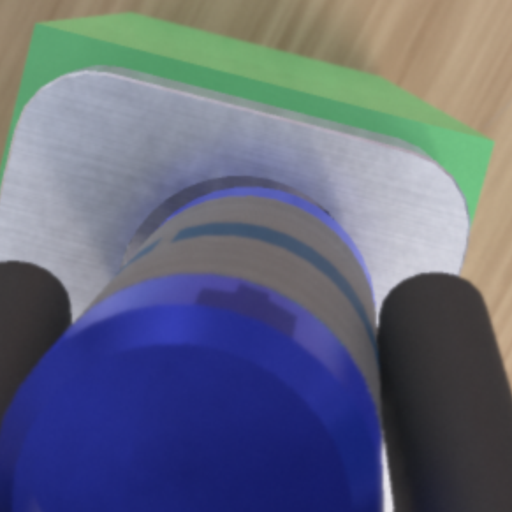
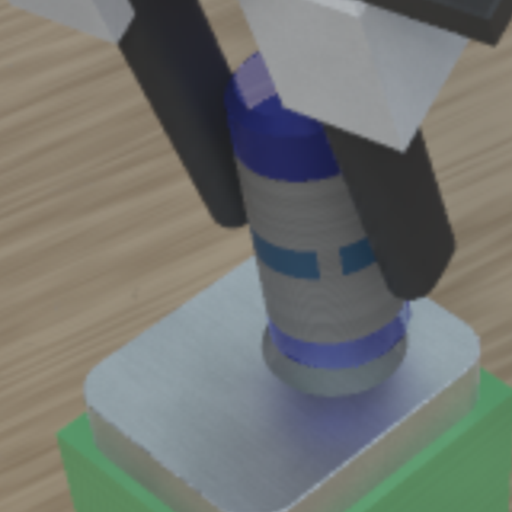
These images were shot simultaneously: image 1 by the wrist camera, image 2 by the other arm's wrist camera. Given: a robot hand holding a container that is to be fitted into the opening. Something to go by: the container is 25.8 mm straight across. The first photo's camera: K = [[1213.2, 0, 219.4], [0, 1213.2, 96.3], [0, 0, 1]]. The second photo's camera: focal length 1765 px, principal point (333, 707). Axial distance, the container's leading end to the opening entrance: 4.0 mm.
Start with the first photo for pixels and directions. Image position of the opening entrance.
(240, 298)
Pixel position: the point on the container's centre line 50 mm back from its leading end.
(185, 496)
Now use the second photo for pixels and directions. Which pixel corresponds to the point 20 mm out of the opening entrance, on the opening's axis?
(330, 259)
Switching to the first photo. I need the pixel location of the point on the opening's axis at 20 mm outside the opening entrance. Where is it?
(239, 351)
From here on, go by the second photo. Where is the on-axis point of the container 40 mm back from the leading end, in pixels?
(312, 142)
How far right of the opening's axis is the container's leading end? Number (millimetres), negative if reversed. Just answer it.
1
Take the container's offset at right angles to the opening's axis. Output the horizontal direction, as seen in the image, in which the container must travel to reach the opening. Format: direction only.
left
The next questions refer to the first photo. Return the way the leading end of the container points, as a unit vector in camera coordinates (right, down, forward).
[0.12, -0.08, 0.99]
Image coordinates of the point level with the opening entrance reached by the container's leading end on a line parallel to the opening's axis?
(252, 295)
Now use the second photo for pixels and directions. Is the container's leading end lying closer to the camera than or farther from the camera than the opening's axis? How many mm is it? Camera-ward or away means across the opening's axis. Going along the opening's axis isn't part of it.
0 mm
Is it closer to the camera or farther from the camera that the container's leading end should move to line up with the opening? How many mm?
0 mm
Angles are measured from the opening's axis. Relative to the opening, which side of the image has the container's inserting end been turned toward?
Right
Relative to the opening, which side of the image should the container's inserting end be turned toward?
Left
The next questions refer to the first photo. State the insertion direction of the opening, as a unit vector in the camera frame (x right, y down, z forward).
[0.02, -0.08, 1.00]
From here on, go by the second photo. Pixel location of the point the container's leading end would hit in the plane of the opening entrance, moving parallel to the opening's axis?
(342, 343)
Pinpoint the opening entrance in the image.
(334, 342)
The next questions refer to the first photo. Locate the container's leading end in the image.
(252, 304)
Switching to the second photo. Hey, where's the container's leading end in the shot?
(341, 327)
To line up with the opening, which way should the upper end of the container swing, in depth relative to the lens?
Toward the lens
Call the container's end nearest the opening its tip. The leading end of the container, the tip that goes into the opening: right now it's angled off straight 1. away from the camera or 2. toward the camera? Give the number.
2
